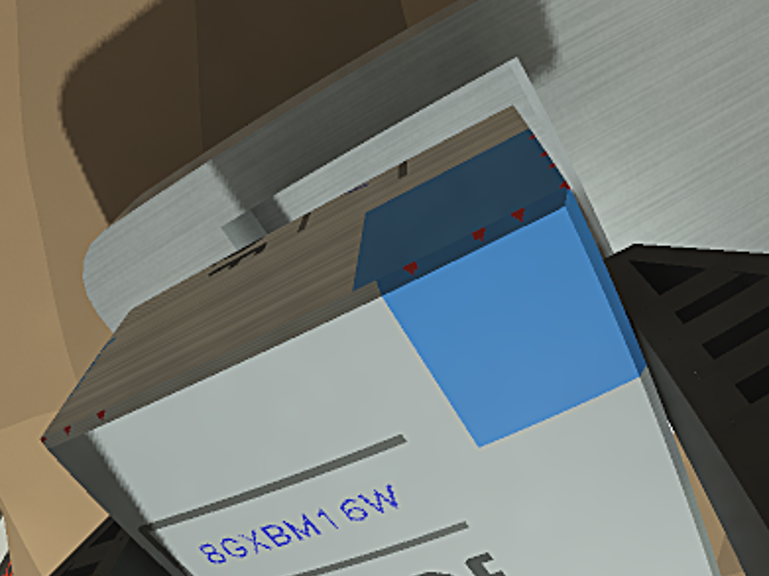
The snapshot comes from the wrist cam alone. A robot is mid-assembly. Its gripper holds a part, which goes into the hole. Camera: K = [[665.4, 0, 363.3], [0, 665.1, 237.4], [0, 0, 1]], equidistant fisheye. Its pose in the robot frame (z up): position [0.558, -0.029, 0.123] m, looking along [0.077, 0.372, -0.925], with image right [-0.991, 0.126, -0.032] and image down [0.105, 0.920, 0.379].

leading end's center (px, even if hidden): x=412, y=381
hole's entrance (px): x=446, y=281
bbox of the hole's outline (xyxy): [220, 56, 645, 452]
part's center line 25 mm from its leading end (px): x=411, y=530
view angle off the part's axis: 36 deg
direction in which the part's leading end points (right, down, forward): [0.06, -0.40, 0.92]
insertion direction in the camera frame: [0.03, -0.38, 0.92]
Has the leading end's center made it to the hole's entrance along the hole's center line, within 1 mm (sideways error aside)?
no
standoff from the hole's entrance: 28.7 mm
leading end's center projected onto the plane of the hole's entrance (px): x=406, y=282
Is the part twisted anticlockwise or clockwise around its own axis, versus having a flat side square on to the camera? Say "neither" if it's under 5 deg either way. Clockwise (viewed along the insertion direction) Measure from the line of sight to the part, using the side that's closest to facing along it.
anticlockwise
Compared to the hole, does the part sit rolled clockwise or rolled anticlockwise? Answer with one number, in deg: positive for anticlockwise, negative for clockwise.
-1
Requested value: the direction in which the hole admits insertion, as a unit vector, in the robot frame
[0.00, 0.00, -1.00]
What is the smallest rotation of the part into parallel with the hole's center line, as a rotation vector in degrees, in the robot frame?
[1, -2, 0]
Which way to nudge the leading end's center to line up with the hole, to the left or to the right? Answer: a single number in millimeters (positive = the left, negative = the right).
-6.5
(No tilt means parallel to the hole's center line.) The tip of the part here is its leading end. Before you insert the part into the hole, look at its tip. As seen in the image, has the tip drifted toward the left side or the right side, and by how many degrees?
The right side, 2 degrees
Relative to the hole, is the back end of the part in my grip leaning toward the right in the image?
No
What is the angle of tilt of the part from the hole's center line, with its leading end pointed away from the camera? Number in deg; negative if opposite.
-1
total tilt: 2 deg
